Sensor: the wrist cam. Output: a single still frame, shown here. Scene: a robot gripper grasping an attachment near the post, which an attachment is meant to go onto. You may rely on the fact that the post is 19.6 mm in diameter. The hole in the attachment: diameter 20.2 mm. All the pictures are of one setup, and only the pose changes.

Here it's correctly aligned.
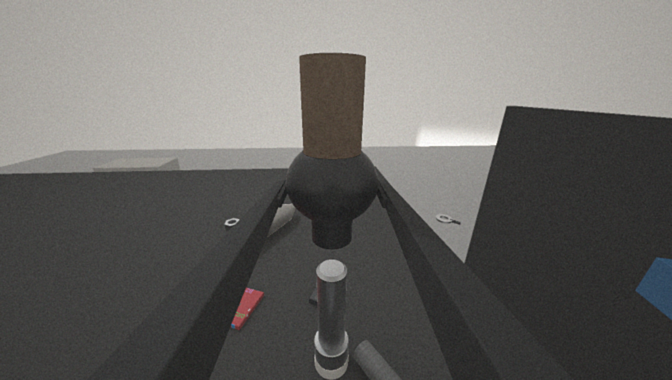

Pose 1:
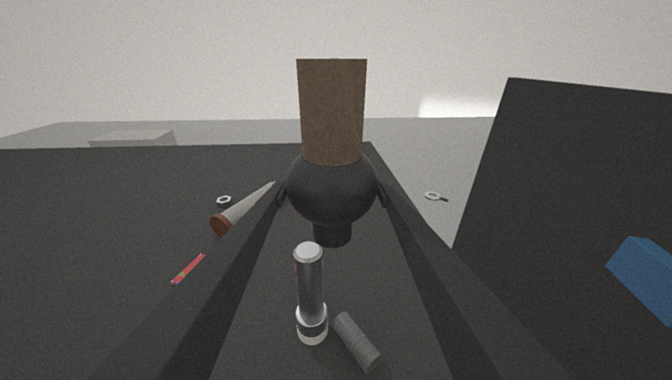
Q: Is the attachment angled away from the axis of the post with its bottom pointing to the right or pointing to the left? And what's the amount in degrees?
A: Right, 0.4 degrees
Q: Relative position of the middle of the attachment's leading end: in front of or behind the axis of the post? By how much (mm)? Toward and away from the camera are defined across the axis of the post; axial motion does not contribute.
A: In front, 6.4 mm
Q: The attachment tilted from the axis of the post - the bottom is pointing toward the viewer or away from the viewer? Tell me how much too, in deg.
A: 0.0 degrees
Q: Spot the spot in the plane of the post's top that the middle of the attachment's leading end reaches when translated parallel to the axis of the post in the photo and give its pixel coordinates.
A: [332, 255]

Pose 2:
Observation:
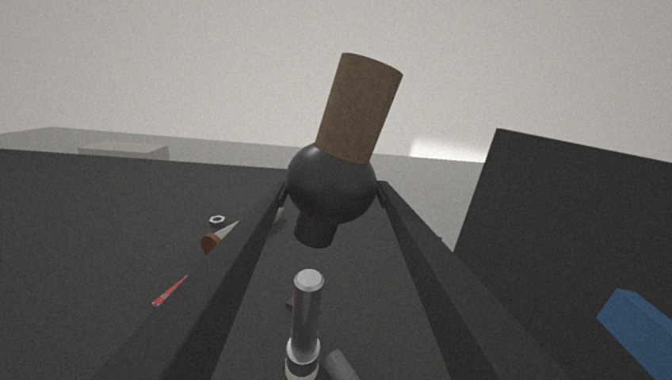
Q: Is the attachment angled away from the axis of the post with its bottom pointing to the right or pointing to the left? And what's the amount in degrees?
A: Left, 12.4 degrees
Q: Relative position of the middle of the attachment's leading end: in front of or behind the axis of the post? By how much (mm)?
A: In front, 2.1 mm
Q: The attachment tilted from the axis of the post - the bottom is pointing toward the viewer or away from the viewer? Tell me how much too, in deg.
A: Toward, 0.8 degrees
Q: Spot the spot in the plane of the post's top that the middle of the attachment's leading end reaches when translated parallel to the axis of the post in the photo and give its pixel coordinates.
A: [309, 279]

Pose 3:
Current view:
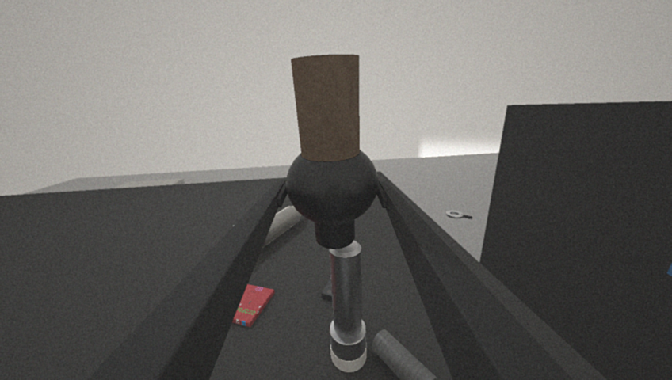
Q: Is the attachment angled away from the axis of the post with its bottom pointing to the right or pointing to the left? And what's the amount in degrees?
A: Right, 0.4 degrees
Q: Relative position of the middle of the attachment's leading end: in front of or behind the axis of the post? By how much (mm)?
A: In front, 0.2 mm
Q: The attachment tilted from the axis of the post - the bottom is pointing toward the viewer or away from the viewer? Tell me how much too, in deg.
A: Away, 6.3 degrees
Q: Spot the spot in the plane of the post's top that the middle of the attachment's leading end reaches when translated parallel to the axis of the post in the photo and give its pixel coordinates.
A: [335, 245]

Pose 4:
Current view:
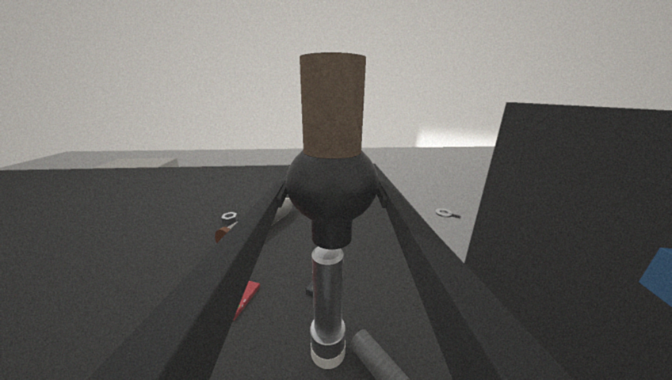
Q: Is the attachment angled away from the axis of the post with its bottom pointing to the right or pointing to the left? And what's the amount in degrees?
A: Left, 0.1 degrees
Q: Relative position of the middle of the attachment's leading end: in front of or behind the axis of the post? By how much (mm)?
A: In front, 0.7 mm
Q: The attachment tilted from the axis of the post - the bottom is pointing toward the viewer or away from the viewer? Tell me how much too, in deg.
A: Toward, 0.1 degrees
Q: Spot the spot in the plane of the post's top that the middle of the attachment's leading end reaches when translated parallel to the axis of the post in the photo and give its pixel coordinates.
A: [331, 252]

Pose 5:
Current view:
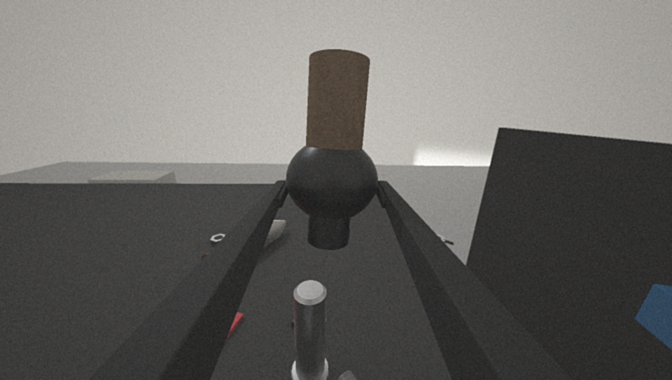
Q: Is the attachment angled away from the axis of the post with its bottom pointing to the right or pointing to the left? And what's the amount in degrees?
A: Left, 2.3 degrees
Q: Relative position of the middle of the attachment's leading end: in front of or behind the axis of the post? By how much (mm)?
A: Behind, 4.2 mm
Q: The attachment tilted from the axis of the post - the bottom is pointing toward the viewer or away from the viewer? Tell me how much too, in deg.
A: Toward, 6.0 degrees
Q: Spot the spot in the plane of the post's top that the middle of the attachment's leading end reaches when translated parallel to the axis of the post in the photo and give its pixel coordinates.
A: [327, 284]

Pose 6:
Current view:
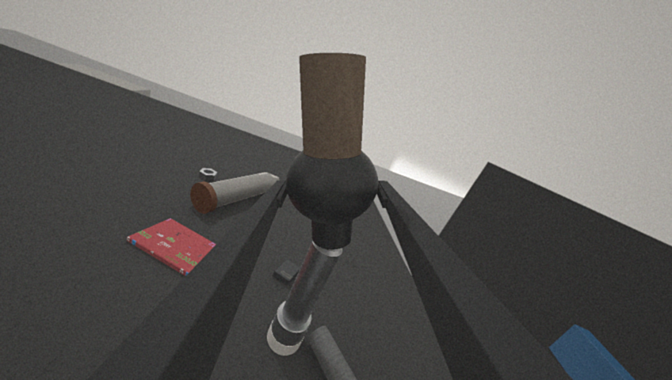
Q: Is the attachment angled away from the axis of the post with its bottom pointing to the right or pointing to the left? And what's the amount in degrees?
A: Right, 20.8 degrees
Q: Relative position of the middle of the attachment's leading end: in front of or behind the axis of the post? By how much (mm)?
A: In front, 1.7 mm
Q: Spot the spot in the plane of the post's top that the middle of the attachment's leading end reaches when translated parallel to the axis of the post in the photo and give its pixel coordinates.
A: [328, 244]

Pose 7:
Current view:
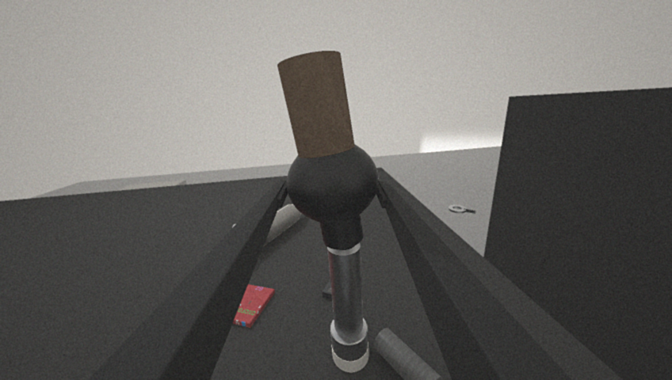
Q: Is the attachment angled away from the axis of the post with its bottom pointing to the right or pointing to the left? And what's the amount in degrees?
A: Right, 6.5 degrees
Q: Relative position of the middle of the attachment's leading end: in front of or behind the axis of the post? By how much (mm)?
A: Behind, 0.1 mm
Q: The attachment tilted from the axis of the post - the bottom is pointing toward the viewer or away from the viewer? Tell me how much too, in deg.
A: Toward, 0.4 degrees
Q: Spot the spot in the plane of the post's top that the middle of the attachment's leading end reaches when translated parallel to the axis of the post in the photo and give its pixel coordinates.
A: [343, 242]
